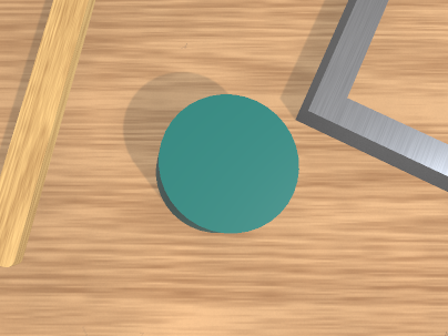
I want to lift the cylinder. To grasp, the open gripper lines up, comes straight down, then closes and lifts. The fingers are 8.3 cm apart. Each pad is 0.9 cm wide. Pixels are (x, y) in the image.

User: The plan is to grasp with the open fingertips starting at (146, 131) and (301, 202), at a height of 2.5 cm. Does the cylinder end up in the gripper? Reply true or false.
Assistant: true
